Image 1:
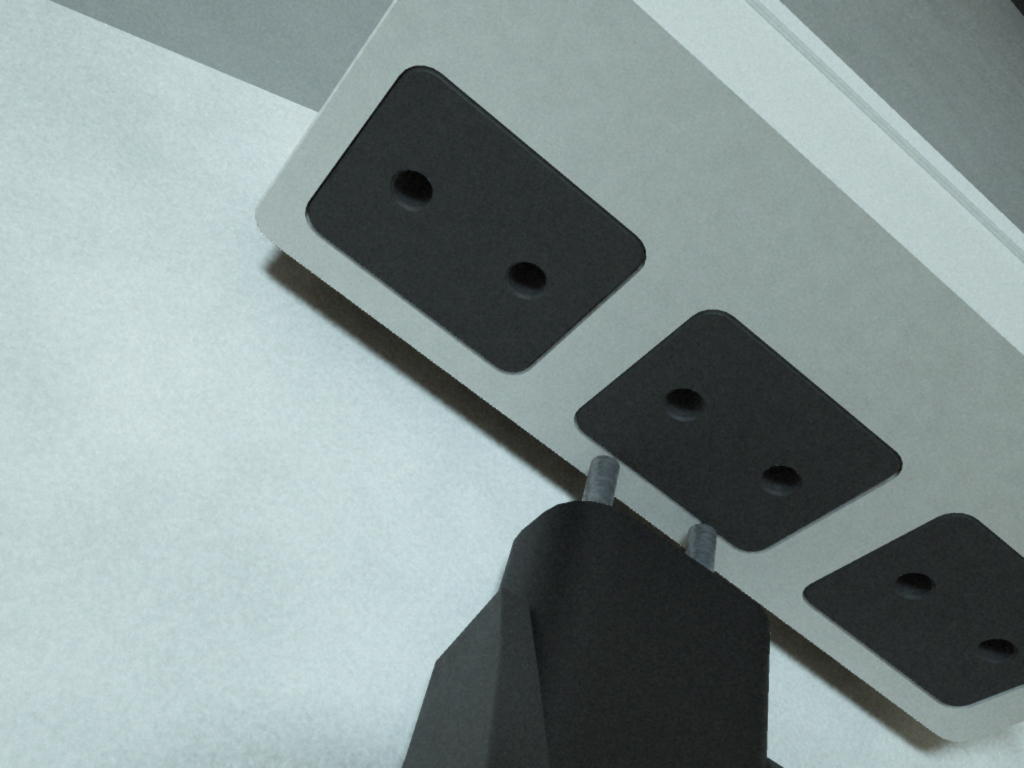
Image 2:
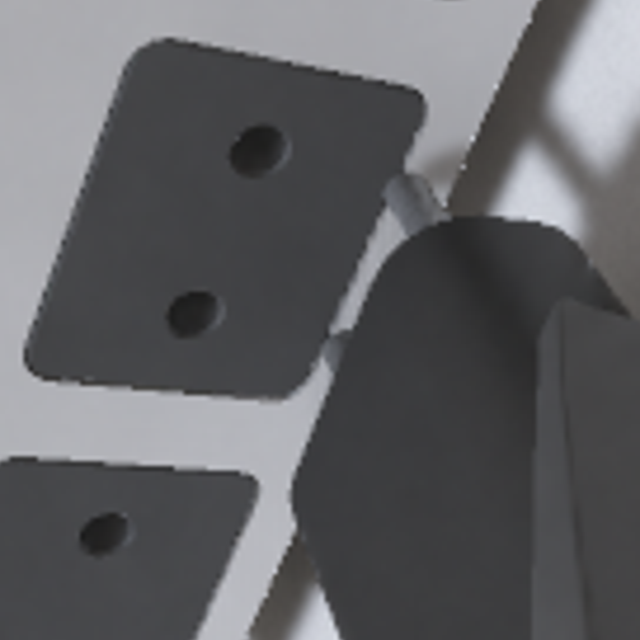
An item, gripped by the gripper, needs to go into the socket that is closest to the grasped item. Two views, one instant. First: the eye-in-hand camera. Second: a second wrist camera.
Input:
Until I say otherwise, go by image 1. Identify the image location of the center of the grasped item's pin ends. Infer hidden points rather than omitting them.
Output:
(654, 498)
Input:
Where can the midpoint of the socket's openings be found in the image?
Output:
(733, 443)
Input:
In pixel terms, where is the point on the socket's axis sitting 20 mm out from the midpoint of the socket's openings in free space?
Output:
(725, 547)
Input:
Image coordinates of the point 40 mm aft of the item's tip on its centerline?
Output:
(617, 733)
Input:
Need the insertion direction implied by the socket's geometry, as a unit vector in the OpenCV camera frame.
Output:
[0.23, -0.61, 0.76]
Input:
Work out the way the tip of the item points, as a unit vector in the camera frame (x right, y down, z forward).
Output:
[0.23, -0.61, 0.76]
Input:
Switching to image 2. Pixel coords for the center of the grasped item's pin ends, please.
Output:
(371, 267)
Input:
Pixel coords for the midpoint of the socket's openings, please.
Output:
(227, 235)
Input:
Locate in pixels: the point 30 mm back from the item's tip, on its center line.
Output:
(487, 481)
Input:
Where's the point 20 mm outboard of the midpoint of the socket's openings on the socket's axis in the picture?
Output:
(283, 370)
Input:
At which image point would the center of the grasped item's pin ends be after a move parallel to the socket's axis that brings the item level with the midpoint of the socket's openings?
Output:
(367, 260)
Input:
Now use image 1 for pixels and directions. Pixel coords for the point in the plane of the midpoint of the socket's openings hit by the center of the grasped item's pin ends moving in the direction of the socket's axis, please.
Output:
(655, 492)
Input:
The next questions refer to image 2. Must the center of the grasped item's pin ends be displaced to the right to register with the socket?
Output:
No
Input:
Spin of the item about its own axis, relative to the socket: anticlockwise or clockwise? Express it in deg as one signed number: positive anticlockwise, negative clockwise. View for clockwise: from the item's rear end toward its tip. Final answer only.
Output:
2
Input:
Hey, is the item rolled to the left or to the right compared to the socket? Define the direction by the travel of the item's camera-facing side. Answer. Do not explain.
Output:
Left
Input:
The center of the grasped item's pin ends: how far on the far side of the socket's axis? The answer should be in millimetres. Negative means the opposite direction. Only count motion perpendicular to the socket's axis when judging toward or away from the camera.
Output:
11
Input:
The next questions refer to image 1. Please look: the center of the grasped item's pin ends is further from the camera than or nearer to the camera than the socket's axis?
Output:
Further
